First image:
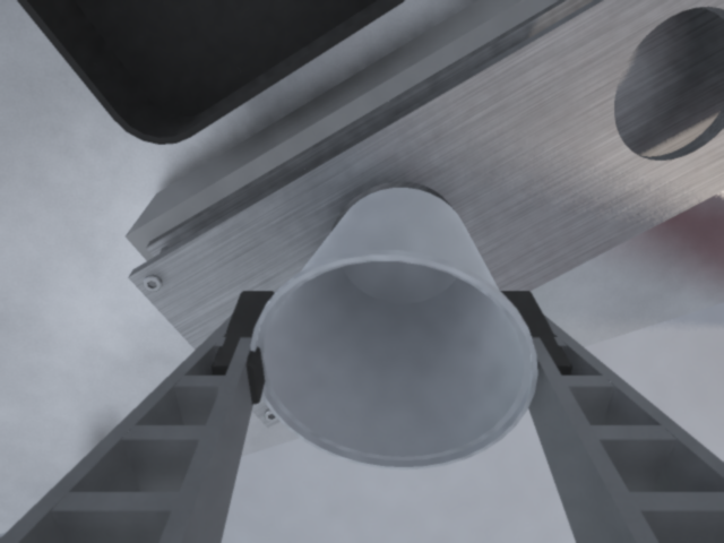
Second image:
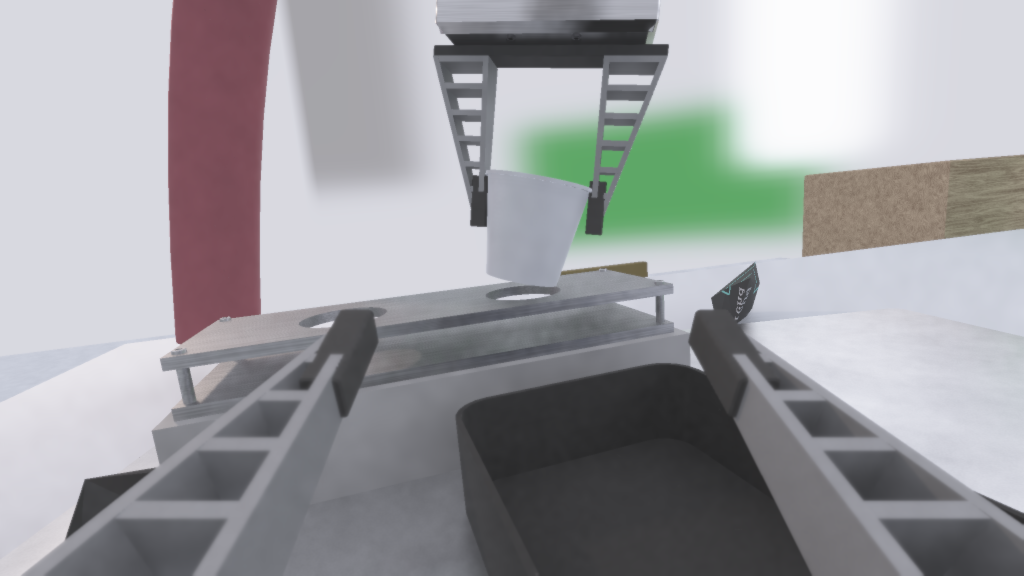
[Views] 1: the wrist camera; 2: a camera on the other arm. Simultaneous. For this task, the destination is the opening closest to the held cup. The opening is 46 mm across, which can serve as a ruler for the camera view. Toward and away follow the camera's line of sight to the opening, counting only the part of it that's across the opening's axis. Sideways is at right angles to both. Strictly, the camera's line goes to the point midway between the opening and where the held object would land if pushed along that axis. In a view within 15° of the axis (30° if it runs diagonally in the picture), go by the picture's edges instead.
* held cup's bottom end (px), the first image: (401, 250)
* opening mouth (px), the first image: (395, 247)
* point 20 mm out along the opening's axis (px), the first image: (408, 274)
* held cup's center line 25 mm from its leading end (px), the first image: (397, 294)
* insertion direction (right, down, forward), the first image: [-0.14, -0.46, 0.88]
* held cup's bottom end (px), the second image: (521, 278)
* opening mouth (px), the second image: (522, 292)
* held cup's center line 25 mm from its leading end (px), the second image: (528, 237)
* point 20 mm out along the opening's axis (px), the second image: (520, 259)
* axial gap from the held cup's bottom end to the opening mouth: 8.7 mm
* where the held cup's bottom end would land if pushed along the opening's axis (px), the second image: (522, 293)
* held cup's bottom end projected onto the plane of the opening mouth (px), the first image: (395, 239)
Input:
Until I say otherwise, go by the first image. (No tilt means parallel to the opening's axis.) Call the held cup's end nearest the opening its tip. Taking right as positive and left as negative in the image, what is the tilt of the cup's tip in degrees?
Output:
15°
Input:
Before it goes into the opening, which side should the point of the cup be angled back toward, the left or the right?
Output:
It should be angled back toward the left.
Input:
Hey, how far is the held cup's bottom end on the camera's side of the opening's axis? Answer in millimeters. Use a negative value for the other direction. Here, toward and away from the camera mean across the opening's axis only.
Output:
2.6
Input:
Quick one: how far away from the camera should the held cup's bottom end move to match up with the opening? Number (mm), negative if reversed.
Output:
2.6
